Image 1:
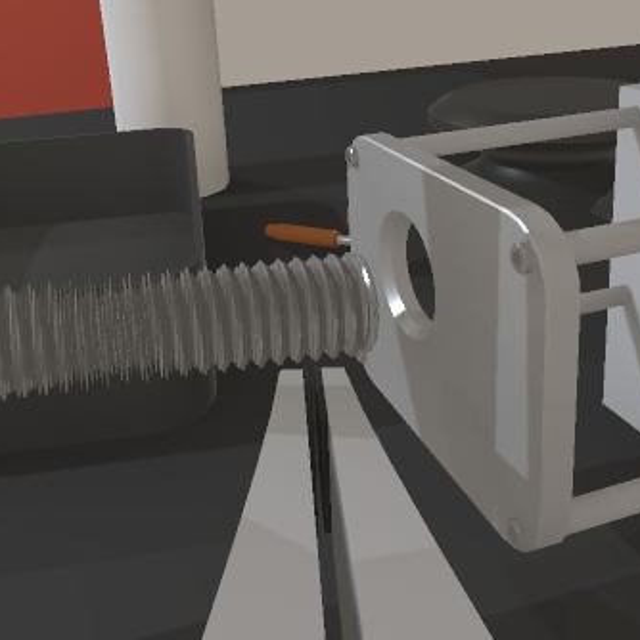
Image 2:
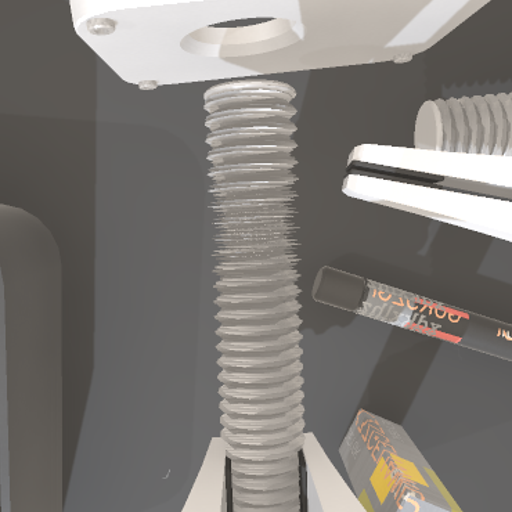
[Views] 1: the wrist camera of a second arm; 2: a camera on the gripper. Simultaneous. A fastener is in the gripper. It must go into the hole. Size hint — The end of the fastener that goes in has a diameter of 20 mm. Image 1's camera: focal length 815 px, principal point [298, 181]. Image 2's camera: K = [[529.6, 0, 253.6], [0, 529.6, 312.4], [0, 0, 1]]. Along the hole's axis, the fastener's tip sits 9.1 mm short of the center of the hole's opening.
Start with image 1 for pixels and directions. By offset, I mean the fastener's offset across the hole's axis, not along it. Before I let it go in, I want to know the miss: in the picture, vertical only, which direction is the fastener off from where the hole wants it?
Down
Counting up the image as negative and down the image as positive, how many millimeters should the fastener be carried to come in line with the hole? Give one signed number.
-3.6 mm
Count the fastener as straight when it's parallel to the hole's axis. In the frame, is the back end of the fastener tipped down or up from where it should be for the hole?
up
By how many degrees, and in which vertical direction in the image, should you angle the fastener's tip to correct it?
4° up
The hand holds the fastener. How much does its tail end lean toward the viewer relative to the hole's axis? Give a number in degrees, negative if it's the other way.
-2
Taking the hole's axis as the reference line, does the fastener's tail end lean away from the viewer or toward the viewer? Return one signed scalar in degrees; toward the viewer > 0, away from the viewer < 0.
-2
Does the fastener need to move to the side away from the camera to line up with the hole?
No
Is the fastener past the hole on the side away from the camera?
Yes
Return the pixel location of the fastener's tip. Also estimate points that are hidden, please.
[362, 302]
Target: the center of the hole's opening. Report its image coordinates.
[404, 274]
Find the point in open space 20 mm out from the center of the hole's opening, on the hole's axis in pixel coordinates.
[307, 293]
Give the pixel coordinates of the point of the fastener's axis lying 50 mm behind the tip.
[95, 332]
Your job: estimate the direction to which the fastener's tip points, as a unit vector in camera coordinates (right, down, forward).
[0.97, -0.07, 0.24]
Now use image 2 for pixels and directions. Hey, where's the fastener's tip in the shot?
[249, 91]
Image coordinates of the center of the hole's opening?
[243, 39]
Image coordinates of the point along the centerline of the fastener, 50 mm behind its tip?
[258, 324]
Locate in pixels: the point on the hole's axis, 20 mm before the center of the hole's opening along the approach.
[253, 143]
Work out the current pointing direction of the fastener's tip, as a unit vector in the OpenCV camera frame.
[-0.04, -0.99, -0.16]
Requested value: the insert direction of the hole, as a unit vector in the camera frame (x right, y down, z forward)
[-0.10, -0.97, -0.22]
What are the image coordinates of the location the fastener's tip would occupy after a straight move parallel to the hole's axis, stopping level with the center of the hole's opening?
[244, 44]
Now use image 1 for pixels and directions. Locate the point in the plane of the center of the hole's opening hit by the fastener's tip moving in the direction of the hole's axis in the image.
[406, 293]
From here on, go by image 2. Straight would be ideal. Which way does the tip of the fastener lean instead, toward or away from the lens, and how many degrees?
Away from the lens, 3°
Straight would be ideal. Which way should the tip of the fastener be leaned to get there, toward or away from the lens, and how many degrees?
Toward the lens, 3°
